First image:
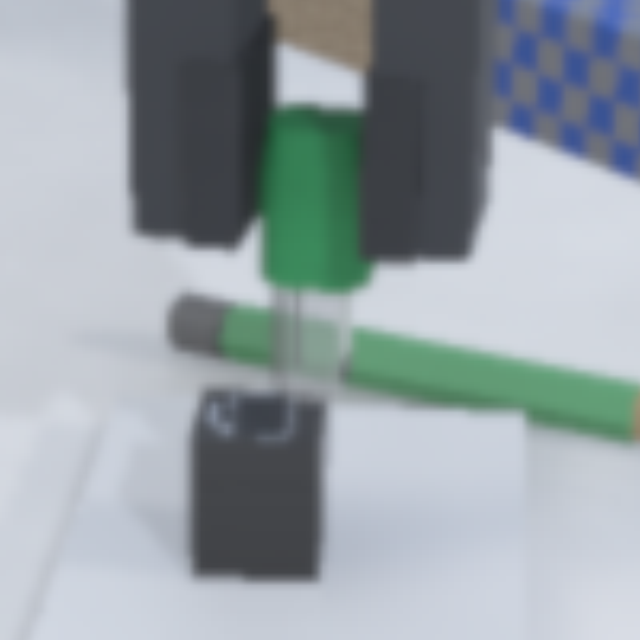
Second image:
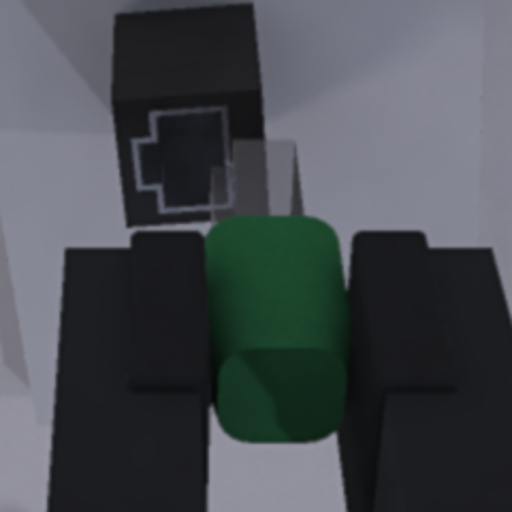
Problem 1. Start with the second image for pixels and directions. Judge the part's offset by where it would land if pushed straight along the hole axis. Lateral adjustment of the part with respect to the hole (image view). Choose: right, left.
Left
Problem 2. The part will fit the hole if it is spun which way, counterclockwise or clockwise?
counterclockwise
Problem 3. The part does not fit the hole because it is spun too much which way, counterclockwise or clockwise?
clockwise
